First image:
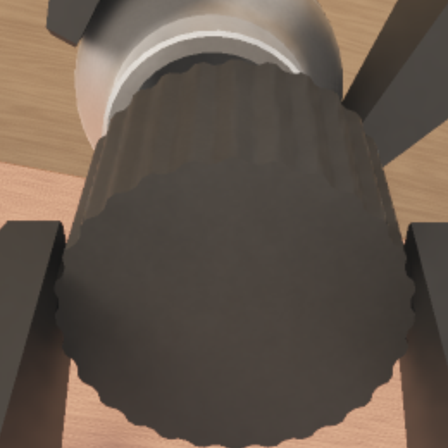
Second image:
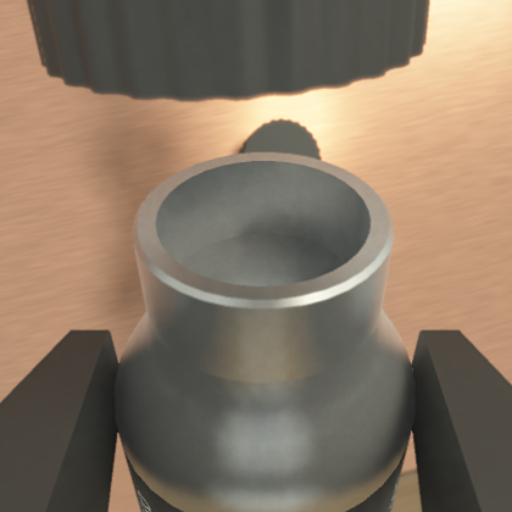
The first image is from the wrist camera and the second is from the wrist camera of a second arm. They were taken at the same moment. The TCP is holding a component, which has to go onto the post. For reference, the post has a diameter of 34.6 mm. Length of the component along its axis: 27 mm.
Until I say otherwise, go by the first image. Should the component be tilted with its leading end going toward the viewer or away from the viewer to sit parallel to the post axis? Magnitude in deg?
Away, 8°

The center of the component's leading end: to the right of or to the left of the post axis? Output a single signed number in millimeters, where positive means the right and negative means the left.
3

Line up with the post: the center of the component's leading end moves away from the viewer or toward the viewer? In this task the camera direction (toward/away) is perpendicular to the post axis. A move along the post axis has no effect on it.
Toward

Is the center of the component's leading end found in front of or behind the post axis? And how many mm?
Behind, 1 mm

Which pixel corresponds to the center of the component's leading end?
(236, 200)

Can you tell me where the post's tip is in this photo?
(212, 143)

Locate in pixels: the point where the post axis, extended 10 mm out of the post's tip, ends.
(214, 164)

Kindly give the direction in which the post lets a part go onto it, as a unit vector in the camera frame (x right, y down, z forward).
[-0.05, -0.42, 0.91]

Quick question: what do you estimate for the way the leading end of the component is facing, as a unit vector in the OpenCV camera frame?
[0.00, -0.55, 0.84]

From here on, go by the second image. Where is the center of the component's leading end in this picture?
(234, 43)

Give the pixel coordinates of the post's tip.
(263, 216)

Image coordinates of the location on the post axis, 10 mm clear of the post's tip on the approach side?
(262, 146)

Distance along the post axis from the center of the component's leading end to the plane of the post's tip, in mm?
22 mm

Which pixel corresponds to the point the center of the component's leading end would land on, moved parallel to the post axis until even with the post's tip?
(241, 218)

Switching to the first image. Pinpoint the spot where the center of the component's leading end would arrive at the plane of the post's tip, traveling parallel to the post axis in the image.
(230, 149)
